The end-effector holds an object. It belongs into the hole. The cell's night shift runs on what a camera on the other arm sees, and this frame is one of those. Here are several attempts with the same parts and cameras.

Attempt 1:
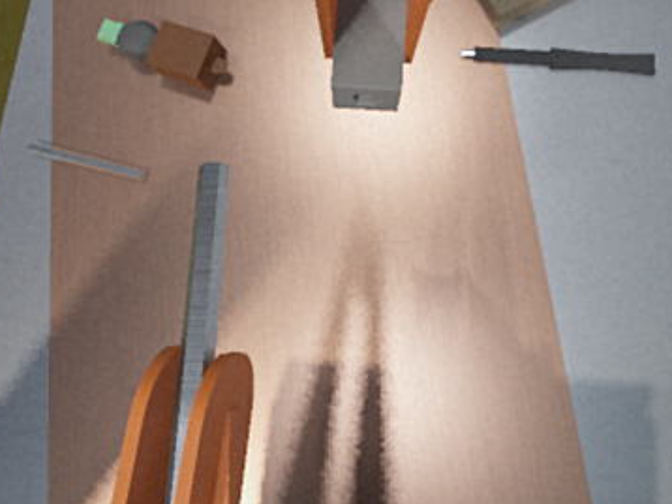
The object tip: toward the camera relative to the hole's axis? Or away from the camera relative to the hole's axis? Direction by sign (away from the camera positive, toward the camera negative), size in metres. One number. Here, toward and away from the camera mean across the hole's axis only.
-0.0083

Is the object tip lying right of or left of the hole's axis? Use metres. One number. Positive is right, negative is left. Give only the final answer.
-0.0278

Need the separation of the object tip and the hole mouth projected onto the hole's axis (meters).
0.0189 m

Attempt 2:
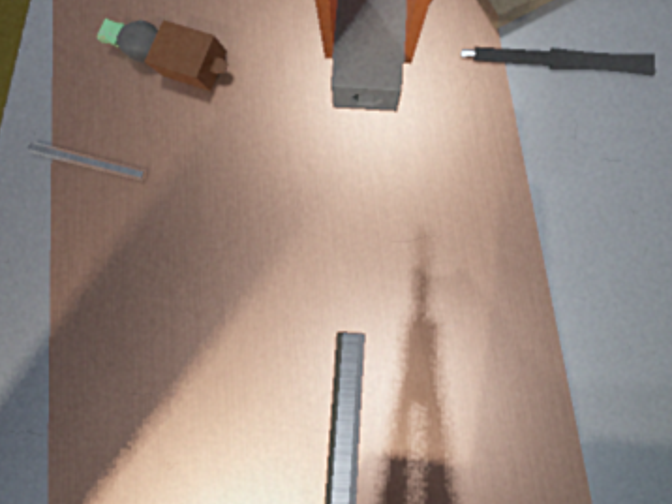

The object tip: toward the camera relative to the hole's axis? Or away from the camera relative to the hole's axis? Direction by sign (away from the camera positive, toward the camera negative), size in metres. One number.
0.0000

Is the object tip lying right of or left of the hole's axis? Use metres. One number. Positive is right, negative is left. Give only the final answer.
0.0000

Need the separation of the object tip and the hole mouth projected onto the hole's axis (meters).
0.0460 m

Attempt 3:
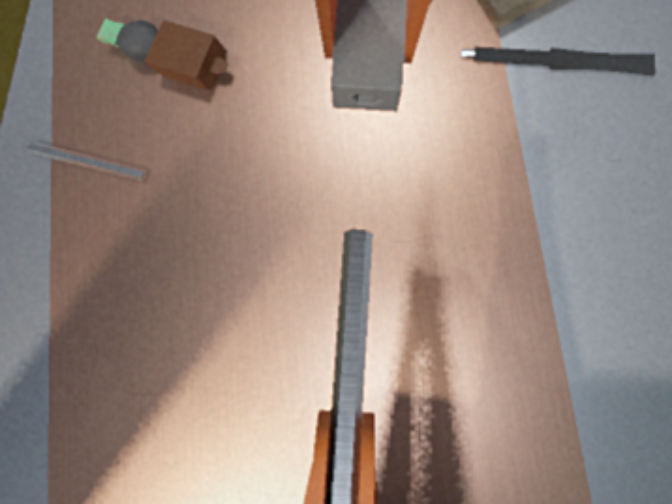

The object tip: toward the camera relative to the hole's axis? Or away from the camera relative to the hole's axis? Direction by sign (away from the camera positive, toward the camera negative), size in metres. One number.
-0.0033

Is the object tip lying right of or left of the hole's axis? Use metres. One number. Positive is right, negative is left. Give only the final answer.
0.0002

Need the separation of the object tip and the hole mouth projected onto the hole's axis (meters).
0.0279 m

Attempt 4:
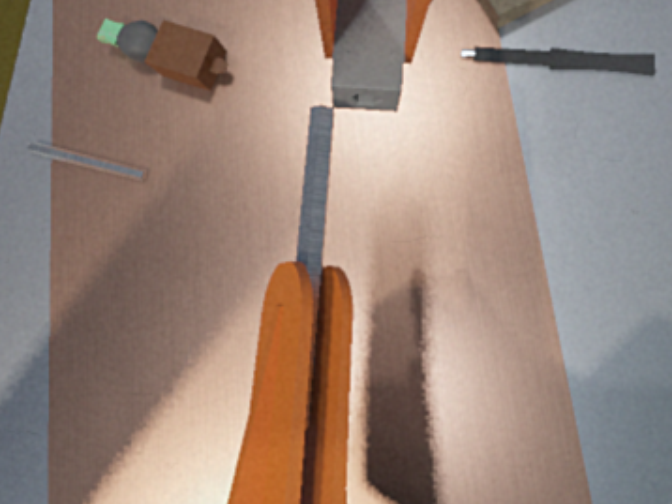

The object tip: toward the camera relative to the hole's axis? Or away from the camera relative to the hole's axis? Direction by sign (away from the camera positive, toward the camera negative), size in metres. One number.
-0.0014

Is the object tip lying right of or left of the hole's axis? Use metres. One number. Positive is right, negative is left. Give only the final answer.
-0.0088

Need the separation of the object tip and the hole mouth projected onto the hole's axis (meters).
0.0031 m

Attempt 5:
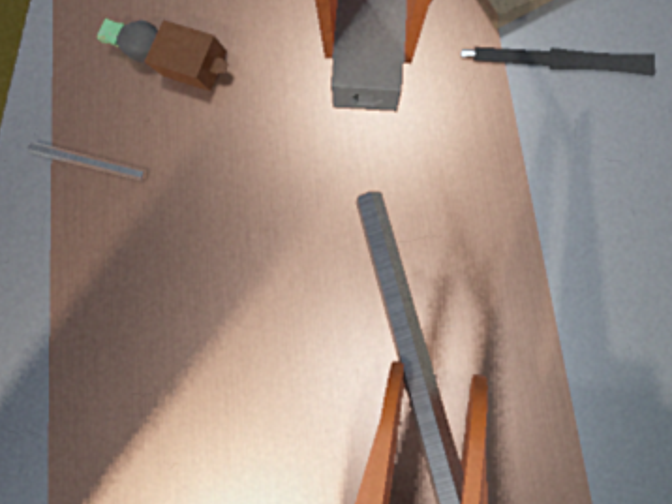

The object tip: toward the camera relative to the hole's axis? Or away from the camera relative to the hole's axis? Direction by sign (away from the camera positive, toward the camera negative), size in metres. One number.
-0.0048

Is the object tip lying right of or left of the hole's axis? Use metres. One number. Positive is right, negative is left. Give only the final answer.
0.0017

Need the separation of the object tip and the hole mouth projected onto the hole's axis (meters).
0.0213 m

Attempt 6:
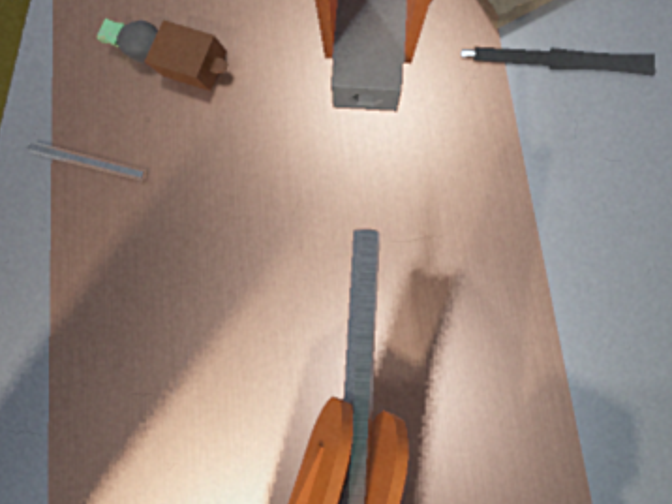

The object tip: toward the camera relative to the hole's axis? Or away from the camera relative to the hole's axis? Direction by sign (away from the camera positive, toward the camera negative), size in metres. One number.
0.0001

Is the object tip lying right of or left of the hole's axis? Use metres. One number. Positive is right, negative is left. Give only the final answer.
0.0018

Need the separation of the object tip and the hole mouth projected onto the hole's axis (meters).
0.0271 m

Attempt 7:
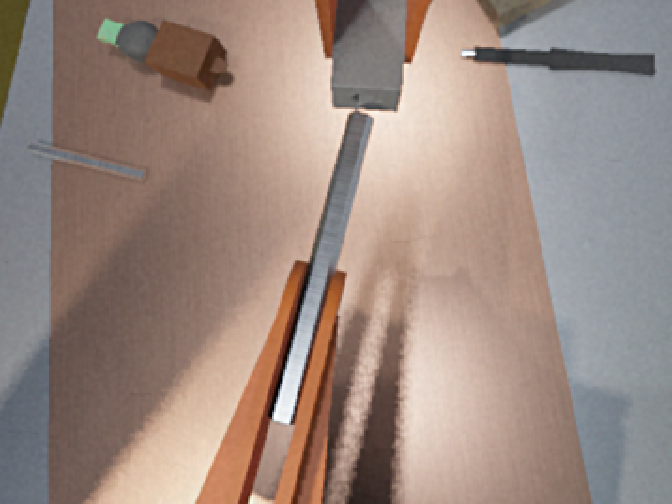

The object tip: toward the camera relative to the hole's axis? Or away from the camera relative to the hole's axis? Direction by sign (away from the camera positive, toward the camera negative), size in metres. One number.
-0.0011

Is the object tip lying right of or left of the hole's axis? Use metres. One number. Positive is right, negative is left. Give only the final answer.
-0.0006

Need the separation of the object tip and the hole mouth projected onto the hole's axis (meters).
0.0036 m
